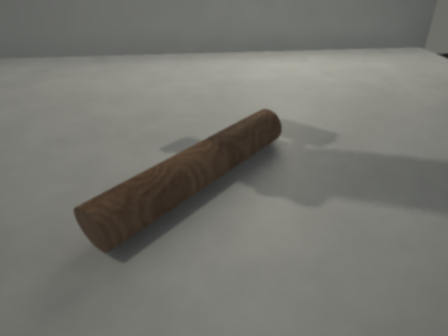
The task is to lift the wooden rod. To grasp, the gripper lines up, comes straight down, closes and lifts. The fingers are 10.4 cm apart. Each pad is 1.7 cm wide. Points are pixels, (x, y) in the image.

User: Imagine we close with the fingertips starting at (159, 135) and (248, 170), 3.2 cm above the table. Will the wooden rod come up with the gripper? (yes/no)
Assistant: no
